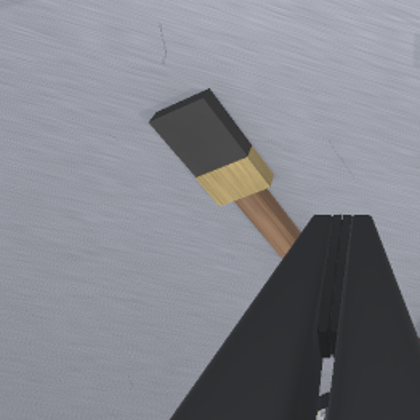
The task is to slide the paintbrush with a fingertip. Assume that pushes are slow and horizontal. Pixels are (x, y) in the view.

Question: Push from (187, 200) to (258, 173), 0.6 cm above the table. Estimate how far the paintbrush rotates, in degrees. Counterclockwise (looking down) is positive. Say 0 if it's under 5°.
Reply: -23
